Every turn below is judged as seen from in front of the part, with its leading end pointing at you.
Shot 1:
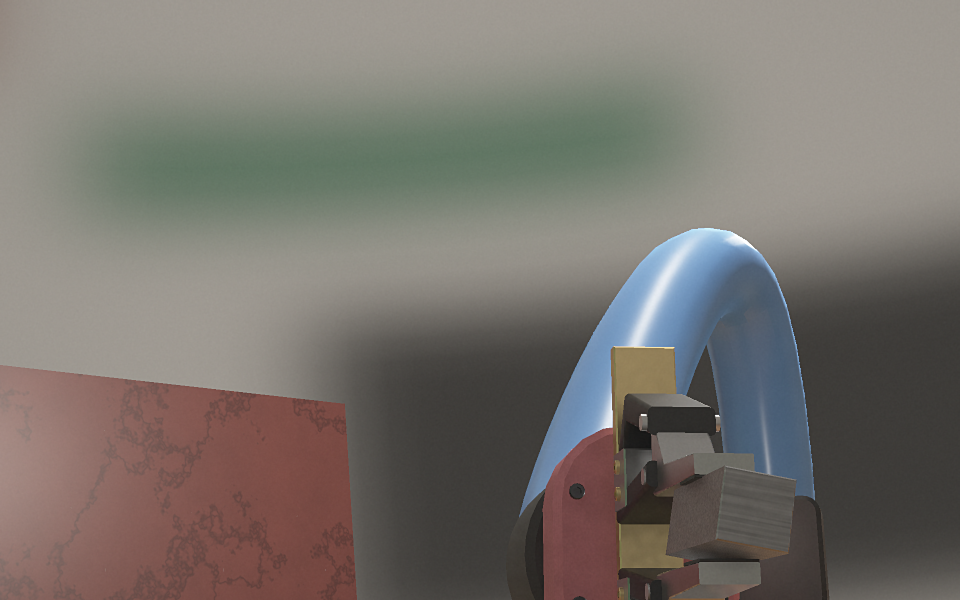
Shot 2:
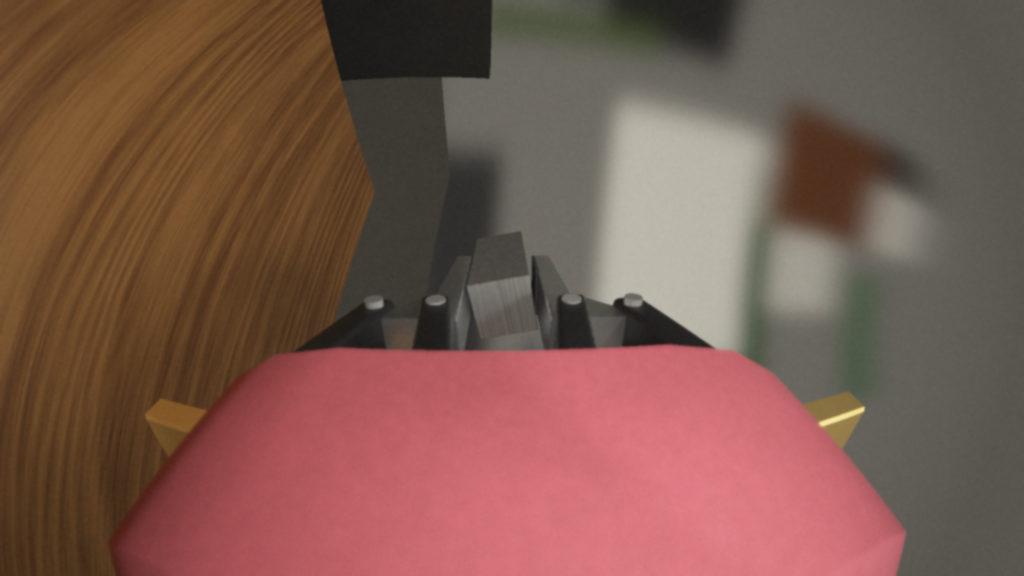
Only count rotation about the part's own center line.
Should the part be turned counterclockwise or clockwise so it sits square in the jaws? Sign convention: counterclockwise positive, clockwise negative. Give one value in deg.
10
